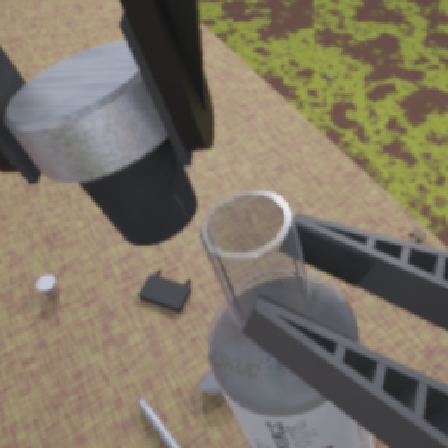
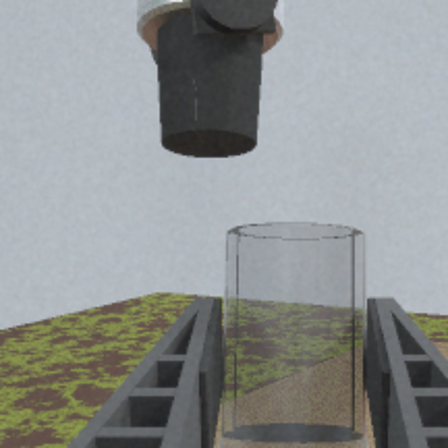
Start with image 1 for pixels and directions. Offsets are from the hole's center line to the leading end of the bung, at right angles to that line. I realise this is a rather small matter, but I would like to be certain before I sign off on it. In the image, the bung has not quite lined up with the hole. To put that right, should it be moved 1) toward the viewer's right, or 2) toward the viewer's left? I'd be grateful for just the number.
1
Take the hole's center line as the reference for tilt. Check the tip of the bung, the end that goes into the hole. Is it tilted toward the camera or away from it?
Toward the camera
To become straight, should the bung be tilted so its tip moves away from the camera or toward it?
It should be tilted so its tip moves away from the camera.
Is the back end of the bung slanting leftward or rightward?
It slants leftward.
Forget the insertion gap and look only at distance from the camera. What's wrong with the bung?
Too close to the camera.
